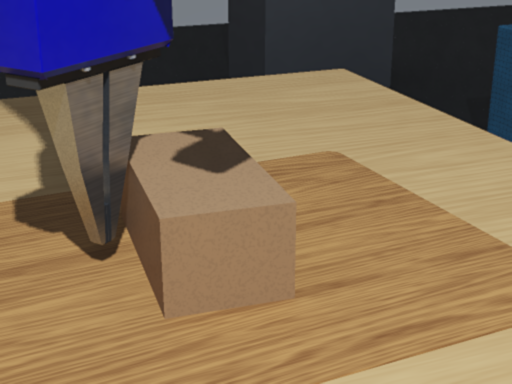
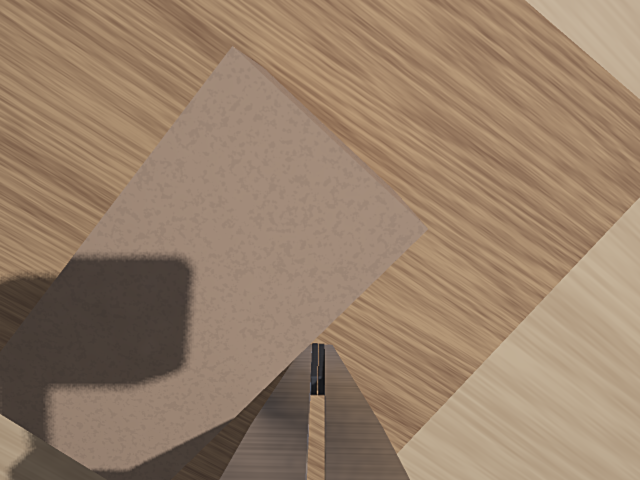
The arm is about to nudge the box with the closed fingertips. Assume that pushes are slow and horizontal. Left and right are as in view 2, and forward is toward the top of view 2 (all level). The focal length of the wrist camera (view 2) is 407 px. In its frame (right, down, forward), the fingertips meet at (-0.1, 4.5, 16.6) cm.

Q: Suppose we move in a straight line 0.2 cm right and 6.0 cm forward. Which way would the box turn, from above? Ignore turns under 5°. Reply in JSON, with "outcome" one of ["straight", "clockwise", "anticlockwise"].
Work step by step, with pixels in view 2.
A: The push goes from (318, 351) to (324, 208).
In view 2, it goes mostly up.
The center of mass is at (205, 281). Projected to the push's height, it's at (214, 269).
The push's line passes right of the center of mass.
Pushing up, right of the center of mass, turns it counterclockwise.
Answer: {"outcome": "anticlockwise"}

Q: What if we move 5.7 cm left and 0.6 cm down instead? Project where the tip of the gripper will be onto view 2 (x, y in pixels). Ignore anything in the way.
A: (183, 343)
